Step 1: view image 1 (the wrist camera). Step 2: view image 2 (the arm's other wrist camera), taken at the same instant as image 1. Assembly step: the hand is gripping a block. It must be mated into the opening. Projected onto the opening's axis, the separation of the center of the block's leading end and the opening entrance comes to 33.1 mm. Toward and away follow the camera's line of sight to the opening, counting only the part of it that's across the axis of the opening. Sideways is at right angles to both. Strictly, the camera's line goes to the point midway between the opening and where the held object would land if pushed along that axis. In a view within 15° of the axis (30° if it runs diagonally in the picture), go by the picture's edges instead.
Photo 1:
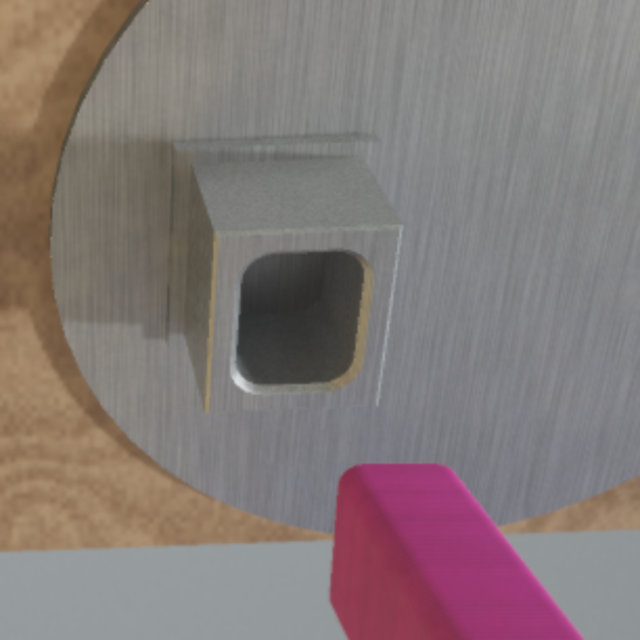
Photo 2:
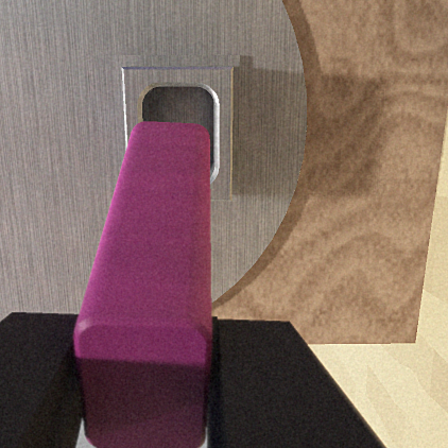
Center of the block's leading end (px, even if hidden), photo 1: (391, 538)
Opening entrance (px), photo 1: (300, 324)
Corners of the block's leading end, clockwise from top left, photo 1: (342, 466), (452, 466), (438, 608), (331, 608)
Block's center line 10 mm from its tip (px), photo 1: (432, 606)
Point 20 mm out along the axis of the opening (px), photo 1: (349, 445)
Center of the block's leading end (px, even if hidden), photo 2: (170, 174)
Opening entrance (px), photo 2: (178, 137)
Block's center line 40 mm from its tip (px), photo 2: (145, 378)
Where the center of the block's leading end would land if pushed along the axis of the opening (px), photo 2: (179, 142)
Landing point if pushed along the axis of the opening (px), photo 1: (301, 317)

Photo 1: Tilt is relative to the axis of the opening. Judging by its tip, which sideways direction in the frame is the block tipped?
Left

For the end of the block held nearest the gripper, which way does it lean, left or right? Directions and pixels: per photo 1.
right

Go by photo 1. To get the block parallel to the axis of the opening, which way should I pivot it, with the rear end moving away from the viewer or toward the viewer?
Away

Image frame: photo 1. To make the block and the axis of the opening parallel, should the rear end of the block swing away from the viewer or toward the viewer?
Away

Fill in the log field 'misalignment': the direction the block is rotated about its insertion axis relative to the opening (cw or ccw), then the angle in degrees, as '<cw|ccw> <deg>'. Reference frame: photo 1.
cw 3

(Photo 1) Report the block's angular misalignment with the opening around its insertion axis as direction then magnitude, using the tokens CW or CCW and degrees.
CW 3

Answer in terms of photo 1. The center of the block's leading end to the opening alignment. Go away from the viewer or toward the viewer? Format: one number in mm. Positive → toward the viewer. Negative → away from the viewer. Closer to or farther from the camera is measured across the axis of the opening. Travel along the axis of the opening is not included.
-0.9
